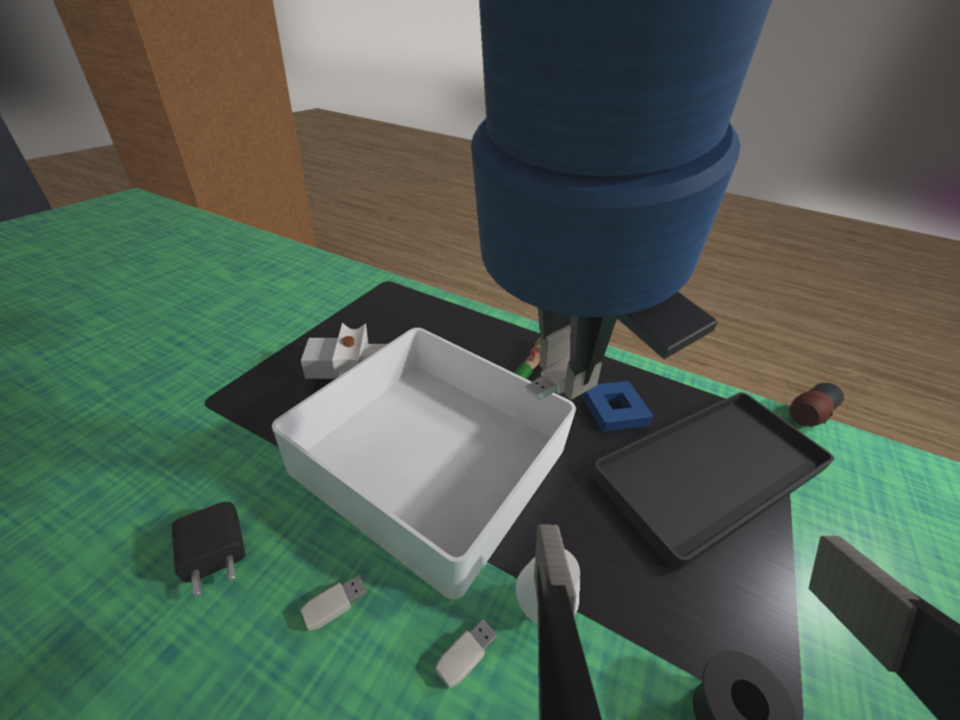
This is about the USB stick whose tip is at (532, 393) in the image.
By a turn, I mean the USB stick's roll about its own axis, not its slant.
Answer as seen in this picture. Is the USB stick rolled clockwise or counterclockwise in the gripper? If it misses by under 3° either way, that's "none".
counterclockwise
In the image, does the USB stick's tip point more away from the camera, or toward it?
toward
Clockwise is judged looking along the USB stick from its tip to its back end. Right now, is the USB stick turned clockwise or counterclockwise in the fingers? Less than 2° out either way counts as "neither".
counterclockwise
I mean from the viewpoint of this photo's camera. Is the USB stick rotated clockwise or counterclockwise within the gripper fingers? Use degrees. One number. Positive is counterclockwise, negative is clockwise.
+21
